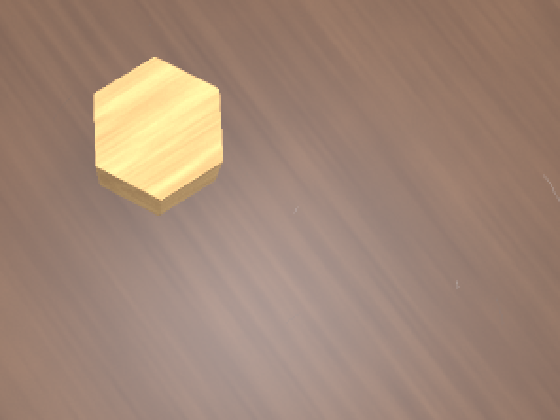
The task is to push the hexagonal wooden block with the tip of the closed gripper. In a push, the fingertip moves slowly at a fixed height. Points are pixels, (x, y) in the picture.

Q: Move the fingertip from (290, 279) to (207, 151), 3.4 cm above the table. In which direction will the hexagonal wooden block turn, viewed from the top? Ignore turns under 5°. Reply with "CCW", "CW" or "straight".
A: CCW
